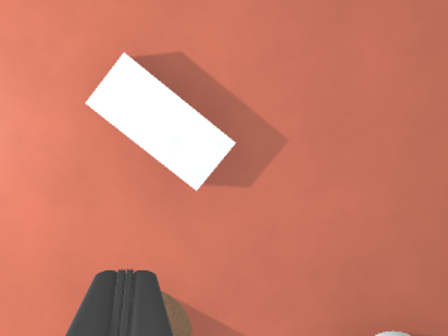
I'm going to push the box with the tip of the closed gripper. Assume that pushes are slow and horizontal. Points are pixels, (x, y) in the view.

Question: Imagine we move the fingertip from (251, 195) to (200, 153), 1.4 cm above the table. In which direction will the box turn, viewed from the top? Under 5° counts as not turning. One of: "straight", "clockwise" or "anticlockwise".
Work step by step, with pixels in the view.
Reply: In the view, it goes mostly left.
The center of mass is at (161, 122).
The push's line passes through the center of mass.
Pushing left, through the center of mass, slides it with almost no turn.
Answer: straight
